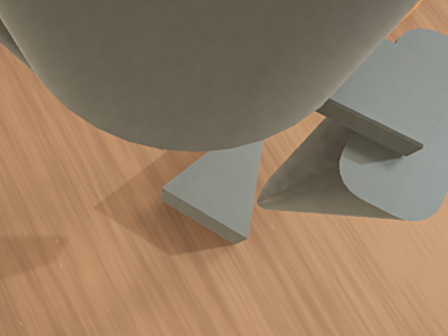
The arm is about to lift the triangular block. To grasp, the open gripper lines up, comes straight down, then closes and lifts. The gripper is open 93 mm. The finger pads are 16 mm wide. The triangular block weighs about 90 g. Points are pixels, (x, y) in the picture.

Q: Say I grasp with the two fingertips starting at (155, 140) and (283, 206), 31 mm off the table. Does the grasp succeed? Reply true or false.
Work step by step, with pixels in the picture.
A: Way in: clear.
The fingers overlap it by 7 mm from their tips.
Width at the pads: 44 mm
Once gripped, the pads press on it about 20° from head-on.
Weight: about 90 g
Center of mass: (221, 183), 2 mm horizontally from the middle of where it's gripped
The pads can hold that.
Answer: true
